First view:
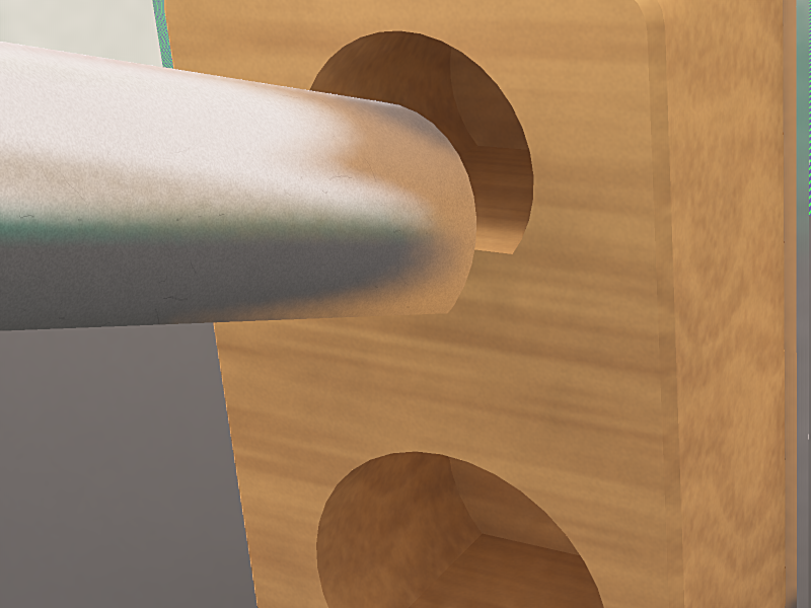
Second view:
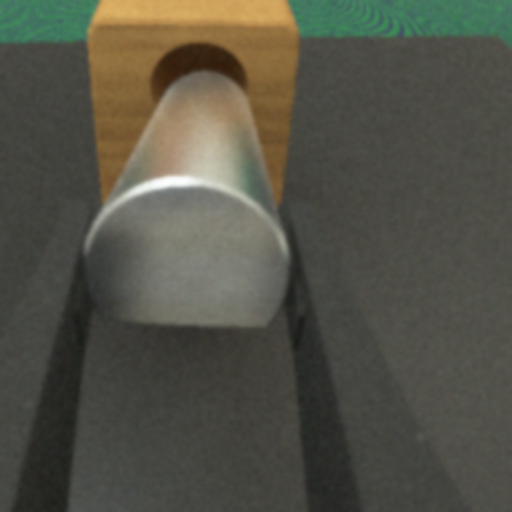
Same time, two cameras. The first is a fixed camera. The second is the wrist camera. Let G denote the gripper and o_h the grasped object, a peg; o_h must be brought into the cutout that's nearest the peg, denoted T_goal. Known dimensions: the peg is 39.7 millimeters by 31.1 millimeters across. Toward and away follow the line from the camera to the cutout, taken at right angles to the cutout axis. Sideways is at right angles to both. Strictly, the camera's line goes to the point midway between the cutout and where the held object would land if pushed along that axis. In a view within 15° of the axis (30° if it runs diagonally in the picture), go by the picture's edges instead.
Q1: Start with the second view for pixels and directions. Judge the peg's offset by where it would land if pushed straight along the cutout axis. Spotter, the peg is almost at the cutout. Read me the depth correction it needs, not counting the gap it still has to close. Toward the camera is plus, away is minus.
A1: +4.8 mm
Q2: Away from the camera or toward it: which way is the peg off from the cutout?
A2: away
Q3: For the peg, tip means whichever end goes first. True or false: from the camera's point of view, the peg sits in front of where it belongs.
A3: False
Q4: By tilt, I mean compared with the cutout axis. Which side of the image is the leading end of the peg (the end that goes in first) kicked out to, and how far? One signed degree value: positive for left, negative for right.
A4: -2°
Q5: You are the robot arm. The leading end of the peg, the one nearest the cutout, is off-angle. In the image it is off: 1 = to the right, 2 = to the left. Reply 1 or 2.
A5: 1
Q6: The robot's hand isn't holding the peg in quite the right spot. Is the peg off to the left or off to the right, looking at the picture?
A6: It's off to the right.
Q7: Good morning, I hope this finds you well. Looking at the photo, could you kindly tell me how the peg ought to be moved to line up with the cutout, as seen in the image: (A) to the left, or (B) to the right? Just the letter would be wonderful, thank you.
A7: A
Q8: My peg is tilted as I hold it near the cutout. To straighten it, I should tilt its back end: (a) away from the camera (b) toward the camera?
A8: a
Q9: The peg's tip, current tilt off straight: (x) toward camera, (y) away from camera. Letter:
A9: y
